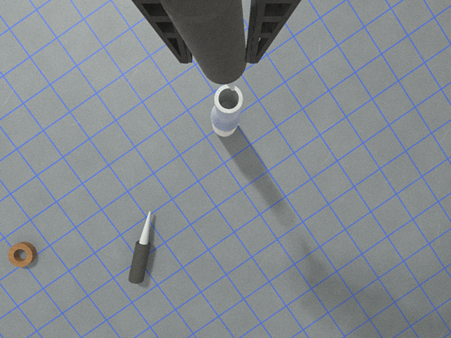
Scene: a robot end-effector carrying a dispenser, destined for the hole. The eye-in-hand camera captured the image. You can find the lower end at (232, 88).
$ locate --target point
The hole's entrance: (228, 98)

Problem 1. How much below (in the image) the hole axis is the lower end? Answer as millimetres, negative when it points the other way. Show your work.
Lower end at (232, 88), hole at (228, 98)
Gap along the axis ≈ 30.3 mm
Pushed straight in, it lands at (230, 100)
Its miss has a component of 1.4 px down in the image
Scale that way ≈ 1.4 px/mm
Offset = 1.4 / 1.4 = 1.0 mm
So: 1.0
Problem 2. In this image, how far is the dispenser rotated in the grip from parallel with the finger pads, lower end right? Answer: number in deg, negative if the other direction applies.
7
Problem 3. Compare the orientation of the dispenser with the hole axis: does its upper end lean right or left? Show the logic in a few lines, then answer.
Lower end at (232, 88)
50 mm back along its center line: (221, 55)
If it were straight, that would be at (239, 55)
The difference has a component of 17.8 px left
At about 2.47 px/mm, that's 17.8 / 2.47 = 7.2 mm
Its upper end leans asin(7.2 / 50) = 8° that way, so its lower end points right
So: Left
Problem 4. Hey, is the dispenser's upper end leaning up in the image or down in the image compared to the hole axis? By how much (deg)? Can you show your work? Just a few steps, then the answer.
Lower end at (232, 88)
50 mm back along its center line: (221, 55)
If it were straight, that would be at (239, 55)
The difference has a component of 0.7 px up in the image
At about 2.53 px/mm, that's 0.7 / 2.53 = 0.3 mm
Its upper end leans asin(0.3 / 50) = 0° that way
So: 0°
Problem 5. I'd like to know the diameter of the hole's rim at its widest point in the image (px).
21
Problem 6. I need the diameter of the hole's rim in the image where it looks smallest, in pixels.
21
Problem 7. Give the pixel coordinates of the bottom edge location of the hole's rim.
(228, 109)
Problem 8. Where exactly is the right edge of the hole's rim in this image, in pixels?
(239, 98)
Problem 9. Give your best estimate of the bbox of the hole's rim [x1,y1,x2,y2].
[218, 88, 239, 109]
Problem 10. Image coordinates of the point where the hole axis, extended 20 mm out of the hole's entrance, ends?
(229, 91)
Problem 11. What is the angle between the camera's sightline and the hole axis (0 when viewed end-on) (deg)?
13
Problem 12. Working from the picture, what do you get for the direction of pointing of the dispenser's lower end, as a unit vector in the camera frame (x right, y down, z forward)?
[0.12, -0.05, 0.99]
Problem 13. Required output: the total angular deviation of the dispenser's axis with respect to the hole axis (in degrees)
8
